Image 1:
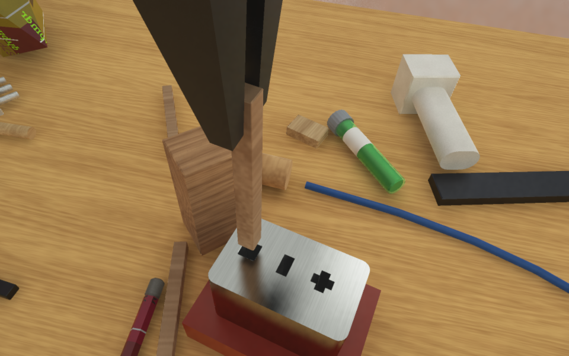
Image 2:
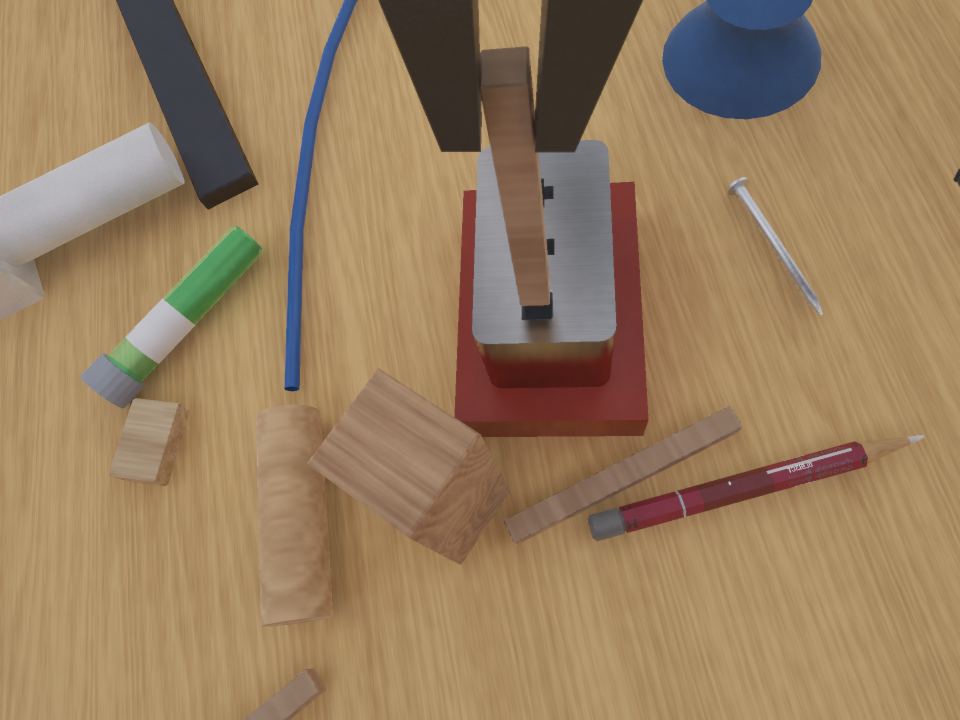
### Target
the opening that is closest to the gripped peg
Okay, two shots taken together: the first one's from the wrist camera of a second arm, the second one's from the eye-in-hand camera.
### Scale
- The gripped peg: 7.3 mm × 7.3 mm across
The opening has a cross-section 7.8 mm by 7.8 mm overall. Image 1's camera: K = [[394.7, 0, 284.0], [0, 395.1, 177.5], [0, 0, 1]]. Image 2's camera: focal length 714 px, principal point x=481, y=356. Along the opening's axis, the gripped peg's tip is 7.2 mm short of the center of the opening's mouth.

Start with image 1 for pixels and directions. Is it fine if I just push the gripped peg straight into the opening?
Yes. It's lined up and straight, so slide it straight in.
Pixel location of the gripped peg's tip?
x=249, y=240
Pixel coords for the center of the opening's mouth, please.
x=249, y=249
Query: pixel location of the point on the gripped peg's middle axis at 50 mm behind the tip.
x=247, y=157
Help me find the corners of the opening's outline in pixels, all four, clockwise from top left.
x=246, y=239, x=262, y=246, x=253, y=260, x=237, y=253
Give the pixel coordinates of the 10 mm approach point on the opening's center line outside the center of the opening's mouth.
x=249, y=237
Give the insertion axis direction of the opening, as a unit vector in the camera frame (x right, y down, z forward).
[-0.05, 0.64, 0.76]
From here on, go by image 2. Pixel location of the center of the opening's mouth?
x=536, y=304
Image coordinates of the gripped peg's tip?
x=535, y=292
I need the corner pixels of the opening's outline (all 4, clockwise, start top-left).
x=521, y=291, x=552, y=290, x=552, y=318, x=521, y=319
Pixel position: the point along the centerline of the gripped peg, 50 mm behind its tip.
x=518, y=170
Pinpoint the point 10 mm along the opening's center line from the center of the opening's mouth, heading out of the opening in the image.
x=534, y=287
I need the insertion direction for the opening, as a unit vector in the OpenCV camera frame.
[0.13, 0.35, 0.93]
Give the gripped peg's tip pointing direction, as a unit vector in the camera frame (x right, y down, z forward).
[0.13, 0.35, 0.93]
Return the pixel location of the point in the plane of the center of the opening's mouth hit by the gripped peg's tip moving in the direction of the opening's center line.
x=536, y=304
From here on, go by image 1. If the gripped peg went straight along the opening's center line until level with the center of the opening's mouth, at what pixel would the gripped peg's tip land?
x=249, y=249
